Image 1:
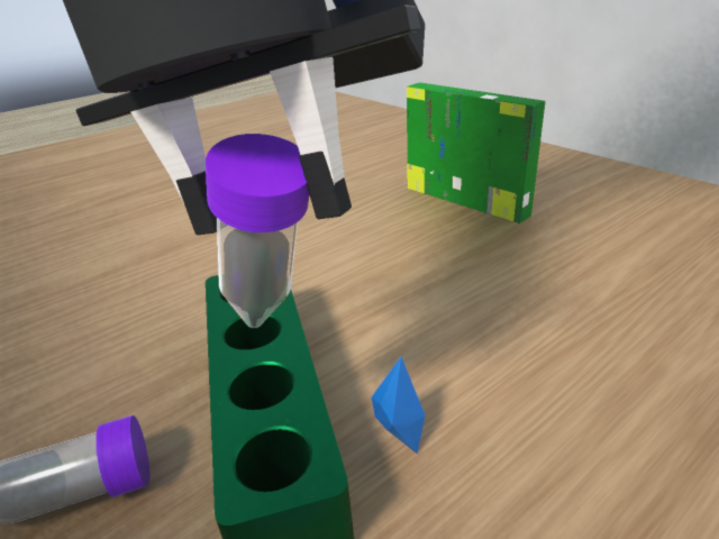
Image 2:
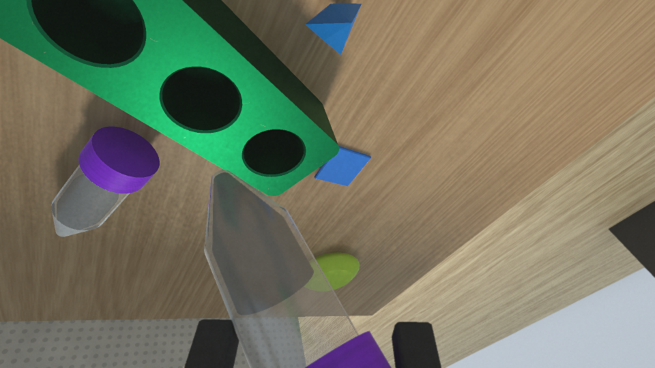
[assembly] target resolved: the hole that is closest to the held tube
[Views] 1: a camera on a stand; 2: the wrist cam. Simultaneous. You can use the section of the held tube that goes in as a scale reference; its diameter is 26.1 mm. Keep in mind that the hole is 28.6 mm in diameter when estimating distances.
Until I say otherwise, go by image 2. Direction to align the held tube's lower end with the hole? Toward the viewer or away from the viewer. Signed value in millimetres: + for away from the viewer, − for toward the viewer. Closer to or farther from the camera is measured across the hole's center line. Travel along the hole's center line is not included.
-1.6

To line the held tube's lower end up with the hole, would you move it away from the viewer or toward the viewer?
toward

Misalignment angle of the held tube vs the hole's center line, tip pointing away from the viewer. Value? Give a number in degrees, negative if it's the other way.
-4

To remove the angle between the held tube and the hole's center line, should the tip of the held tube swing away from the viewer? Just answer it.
yes

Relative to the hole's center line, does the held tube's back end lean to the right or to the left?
right

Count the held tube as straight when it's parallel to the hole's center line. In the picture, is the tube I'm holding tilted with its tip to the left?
Yes

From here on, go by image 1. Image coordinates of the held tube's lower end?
(254, 321)

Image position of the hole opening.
(261, 384)

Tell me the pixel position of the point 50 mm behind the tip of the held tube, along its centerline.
(257, 229)

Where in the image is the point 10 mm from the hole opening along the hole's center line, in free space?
(257, 367)

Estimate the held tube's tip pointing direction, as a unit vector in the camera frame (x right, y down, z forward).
[-0.17, 0.69, 0.71]

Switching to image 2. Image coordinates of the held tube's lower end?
(221, 176)

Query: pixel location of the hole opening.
(202, 102)

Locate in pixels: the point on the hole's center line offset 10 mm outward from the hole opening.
(202, 117)

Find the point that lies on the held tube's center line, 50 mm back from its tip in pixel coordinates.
(290, 318)

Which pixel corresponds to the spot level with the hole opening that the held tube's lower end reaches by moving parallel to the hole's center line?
(219, 107)

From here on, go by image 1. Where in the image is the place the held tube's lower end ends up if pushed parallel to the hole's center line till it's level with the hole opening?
(268, 392)
